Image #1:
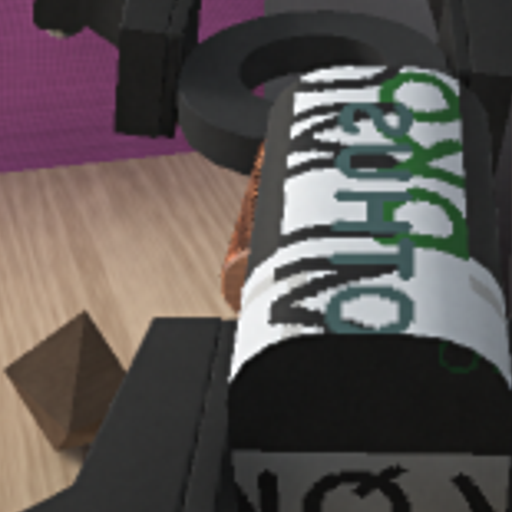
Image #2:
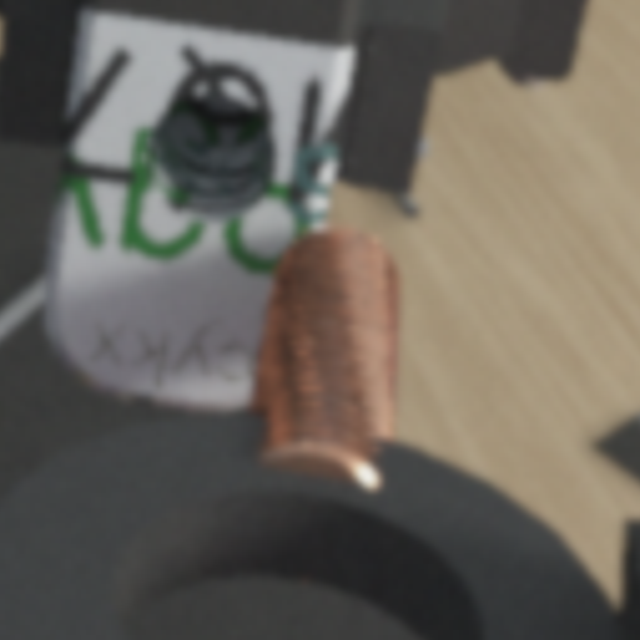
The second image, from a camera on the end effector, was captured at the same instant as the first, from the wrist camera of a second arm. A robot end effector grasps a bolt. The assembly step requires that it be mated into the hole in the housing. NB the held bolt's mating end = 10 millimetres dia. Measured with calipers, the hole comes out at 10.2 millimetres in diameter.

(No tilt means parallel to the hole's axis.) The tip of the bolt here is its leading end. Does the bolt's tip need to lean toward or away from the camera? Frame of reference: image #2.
It needs to lean away from the camera.
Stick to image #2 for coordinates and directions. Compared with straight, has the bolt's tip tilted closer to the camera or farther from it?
Closer to the camera.
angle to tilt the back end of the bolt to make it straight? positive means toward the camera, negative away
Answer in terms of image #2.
+9°
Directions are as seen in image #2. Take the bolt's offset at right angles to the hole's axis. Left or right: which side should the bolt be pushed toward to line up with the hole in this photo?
left
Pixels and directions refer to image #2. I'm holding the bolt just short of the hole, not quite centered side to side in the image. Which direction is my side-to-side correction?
Leftward.
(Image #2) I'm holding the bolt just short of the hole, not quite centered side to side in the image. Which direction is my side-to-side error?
Rightward.
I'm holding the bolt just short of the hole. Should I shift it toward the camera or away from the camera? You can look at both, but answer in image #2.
I should shift it toward the camera.
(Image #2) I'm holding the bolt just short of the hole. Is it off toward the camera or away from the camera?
It's off away from the camera.
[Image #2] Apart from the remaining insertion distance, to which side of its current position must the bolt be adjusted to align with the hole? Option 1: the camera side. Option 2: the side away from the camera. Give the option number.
1
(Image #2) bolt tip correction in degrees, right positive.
-4
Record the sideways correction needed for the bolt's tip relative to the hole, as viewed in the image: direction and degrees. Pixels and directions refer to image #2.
Left, 4°
